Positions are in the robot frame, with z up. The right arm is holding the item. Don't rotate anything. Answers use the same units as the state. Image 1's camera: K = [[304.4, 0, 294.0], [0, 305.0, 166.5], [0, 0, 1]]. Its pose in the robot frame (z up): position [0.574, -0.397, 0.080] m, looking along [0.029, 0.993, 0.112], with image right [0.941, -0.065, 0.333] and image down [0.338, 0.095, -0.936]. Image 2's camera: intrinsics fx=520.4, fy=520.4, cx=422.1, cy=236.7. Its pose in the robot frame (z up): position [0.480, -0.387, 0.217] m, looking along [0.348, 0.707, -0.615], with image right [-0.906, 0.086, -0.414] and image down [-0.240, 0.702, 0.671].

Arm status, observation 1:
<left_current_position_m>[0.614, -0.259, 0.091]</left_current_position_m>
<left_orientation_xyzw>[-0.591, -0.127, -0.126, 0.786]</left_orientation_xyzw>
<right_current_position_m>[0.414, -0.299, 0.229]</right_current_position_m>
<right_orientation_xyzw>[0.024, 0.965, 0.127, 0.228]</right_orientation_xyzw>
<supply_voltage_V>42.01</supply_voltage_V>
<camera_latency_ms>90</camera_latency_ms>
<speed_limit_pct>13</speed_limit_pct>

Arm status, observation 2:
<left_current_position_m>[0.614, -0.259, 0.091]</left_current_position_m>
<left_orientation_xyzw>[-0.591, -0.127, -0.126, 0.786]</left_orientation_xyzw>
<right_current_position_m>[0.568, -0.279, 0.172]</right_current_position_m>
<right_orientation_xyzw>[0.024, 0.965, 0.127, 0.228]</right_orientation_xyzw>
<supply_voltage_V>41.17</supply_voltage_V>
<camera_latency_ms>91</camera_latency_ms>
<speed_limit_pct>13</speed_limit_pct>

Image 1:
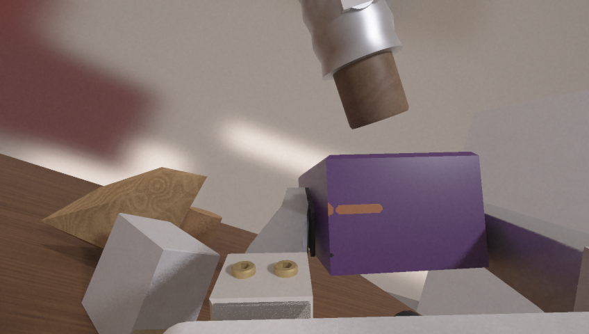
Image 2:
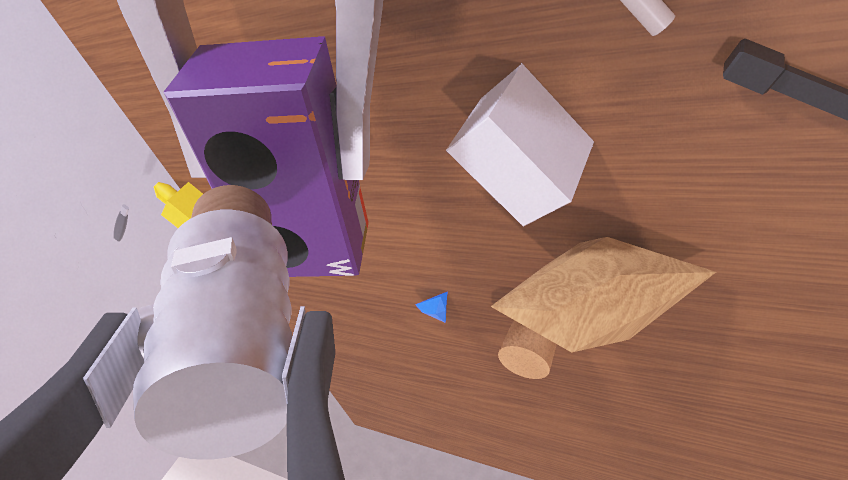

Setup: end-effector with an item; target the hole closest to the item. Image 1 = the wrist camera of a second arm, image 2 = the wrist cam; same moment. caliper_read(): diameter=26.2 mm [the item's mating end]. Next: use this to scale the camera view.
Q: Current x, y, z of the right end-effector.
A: [0.568, -0.279, 0.172]
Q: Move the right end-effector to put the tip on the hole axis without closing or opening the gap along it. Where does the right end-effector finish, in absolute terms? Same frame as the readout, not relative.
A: [0.568, -0.288, 0.172]
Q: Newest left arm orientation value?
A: [-0.591, -0.127, -0.126, 0.786]
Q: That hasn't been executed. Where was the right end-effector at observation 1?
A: [0.414, -0.299, 0.229]
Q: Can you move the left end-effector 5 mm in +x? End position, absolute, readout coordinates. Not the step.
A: [0.619, -0.259, 0.091]
